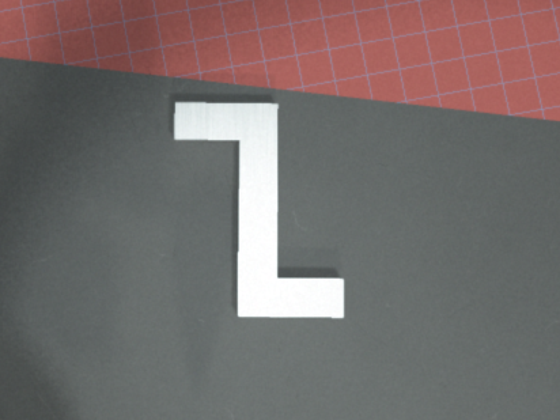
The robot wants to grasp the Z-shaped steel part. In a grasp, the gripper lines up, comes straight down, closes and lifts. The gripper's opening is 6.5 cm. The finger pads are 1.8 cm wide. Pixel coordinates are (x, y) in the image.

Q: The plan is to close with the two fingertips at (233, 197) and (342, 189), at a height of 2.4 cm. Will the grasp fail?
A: Yes
